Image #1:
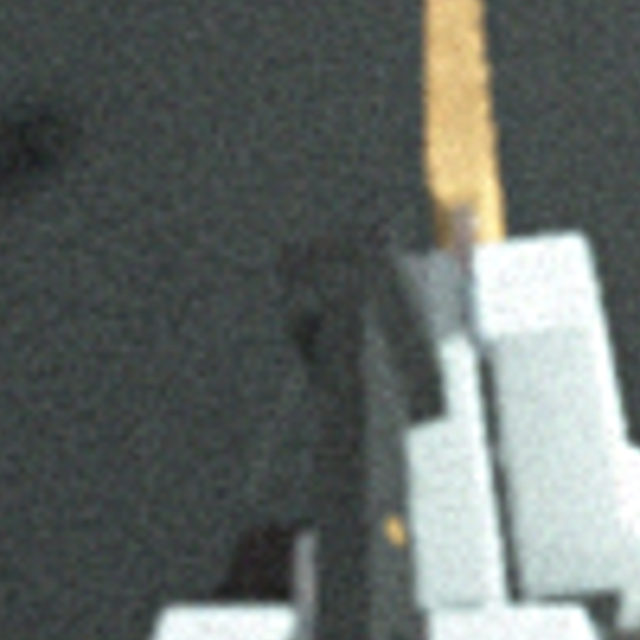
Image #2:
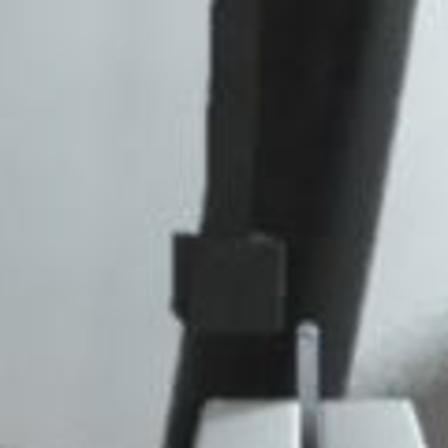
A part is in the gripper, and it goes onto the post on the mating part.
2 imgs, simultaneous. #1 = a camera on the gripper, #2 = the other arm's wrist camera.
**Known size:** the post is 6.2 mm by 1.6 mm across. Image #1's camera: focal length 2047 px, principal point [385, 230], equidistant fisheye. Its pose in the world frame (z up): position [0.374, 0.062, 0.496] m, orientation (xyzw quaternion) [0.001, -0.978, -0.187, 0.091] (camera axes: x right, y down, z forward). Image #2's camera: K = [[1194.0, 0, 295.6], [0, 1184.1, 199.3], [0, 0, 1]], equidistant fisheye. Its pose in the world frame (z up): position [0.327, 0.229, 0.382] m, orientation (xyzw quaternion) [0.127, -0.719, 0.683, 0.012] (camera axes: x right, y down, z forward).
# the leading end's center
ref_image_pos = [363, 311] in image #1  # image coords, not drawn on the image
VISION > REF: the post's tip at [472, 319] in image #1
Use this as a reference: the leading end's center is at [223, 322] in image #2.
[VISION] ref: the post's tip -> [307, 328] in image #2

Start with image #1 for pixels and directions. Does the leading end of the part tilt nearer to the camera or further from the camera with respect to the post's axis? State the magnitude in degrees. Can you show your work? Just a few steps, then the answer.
If it were straight, the part would be seen about 24° from end-on
It's seen about 23° from end-on
Its rear end leans 24 - 23 = 1° nearer to the camera, so its leading end points further from the camera
Answer: further, 1°
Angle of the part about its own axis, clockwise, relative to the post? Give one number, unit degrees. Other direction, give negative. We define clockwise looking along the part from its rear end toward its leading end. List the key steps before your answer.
Across its leading end, its midline runs from [307, 329] to [419, 292]
Matched to the post, that would run from [304, 318] to [421, 304]
So it's rolled about 12° anticlockwise
Answer: -12
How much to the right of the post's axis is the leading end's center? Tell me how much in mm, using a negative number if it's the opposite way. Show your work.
Leading end at [363, 311], post at [472, 319]
Gap along the axis ≈ 0.3 mm
Pushed straight on, it lands at [363, 309]
Its miss has a component of 109.5 px to the left
Scale that way ≈ 13.66 px/mm
Offset = 109.5 / 13.66 = 8.0 mm
Answer: -8.0
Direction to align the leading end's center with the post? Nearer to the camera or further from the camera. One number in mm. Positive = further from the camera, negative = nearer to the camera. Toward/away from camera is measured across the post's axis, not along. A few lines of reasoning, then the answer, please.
Image #1: leading end at [363, 311], post at [472, 319]
Image #2: leading end at [223, 322], post at [307, 328]
Let g be the gap along the axis, d the offset away from image #1's camera, and s the offset to the right in image #1
s ≈ -8.0 mm
In image #1 it looks -1.1 mm out along the axis: 0.41 g + 0.91 d + 0.06 s = -1.1
In image #2 it looks 0.6 mm out along the axis: 0.99 g - 0.14 d - 0.02 s = 0.6
Solving: g = 0.3 mm, d = -0.8 mm
Answer: 0.8
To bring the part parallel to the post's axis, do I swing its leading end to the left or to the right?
right
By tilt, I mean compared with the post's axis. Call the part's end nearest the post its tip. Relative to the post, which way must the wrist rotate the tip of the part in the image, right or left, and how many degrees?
Right, 2 degrees
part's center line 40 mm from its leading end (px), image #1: [368, 590]
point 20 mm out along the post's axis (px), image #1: [480, 445]
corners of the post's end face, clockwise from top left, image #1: [457, 282], [478, 279], [488, 356], [466, 359]
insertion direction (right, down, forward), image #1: [0.01, -0.37, 0.93]
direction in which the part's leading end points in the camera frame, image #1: [-0.02, -0.35, 0.94]
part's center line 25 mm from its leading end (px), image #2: [232, 55]
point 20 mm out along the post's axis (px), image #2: [308, 111]
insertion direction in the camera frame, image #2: [0.00, 1.00, 0.04]
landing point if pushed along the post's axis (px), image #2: [223, 326]
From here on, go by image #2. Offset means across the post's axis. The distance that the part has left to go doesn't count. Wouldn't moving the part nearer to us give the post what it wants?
Yes
